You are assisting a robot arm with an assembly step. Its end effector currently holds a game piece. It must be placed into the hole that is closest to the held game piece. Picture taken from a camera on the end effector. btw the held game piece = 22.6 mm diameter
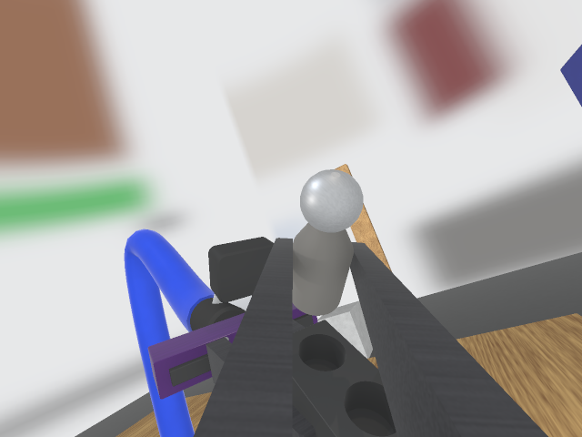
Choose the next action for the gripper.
Swing the game piece's rear end 3.7° left and 19.9° away from the camera, pivoting on its leading end. Move the game piece 5.6 mm right and 3.0 mm away from the camera. Then push it straight in.

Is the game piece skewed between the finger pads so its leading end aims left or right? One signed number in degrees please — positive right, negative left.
0.0

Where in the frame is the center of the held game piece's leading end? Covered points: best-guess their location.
(314, 293)

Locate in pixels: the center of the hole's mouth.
(322, 351)

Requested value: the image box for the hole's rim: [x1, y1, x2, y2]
[298, 334, 346, 371]

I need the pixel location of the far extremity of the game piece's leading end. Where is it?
(317, 273)

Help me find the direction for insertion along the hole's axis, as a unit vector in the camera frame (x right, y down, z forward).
[-0.04, 0.93, 0.37]

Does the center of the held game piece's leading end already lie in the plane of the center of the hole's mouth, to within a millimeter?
no

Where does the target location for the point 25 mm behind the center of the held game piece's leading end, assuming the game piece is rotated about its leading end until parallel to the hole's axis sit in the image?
(319, 241)

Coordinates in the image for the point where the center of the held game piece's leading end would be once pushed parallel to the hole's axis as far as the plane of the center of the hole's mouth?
(310, 354)
